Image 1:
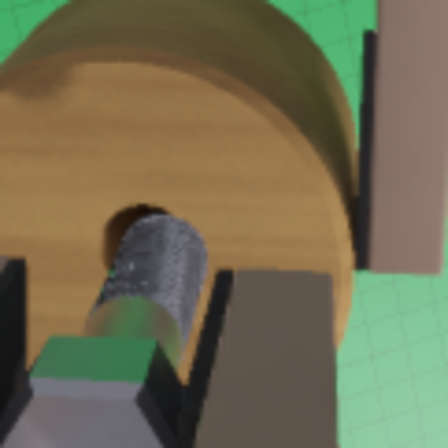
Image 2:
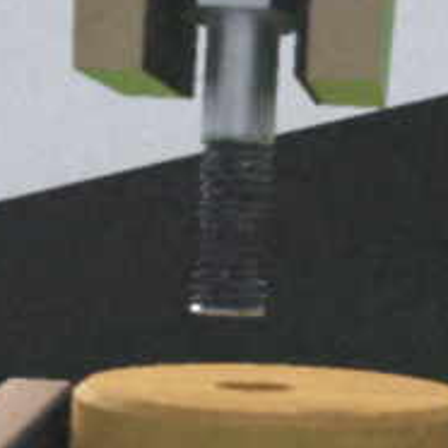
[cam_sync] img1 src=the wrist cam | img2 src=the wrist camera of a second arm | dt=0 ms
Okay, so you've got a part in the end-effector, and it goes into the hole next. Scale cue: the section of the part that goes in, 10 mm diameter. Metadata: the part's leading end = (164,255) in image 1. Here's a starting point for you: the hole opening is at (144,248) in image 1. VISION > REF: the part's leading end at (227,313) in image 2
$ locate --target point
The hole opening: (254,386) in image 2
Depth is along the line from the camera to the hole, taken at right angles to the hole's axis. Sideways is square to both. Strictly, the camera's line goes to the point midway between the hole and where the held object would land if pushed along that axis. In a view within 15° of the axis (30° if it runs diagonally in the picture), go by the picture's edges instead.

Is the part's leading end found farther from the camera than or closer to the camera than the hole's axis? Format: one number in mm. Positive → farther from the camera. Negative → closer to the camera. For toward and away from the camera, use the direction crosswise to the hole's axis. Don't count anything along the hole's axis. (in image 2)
-2
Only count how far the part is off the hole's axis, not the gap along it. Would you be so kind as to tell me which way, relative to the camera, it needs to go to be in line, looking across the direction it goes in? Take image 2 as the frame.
Away from the camera
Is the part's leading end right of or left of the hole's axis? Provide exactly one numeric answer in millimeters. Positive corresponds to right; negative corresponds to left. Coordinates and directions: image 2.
-4
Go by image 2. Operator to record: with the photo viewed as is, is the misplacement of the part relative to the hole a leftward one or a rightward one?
Leftward
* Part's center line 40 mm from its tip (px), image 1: (101,429)
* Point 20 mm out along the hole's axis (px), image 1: (116,317)
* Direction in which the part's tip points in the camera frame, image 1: [0.05, -0.22, 0.97]
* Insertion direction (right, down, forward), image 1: [0.05, -0.22, 0.97]
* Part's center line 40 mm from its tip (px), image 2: (244,12)
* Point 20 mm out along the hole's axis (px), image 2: (263,238)
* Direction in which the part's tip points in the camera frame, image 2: [-0.05, 1.00, -0.01]
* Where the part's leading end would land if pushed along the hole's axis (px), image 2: (223,387)
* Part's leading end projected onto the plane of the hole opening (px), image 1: (176,224)
